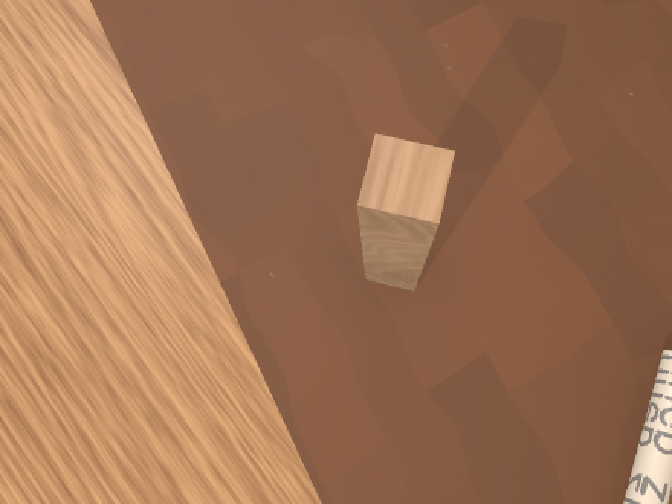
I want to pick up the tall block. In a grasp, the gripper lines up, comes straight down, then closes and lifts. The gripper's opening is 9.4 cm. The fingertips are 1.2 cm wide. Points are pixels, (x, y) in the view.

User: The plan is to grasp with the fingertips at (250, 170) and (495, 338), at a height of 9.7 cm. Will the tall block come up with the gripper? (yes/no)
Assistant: no
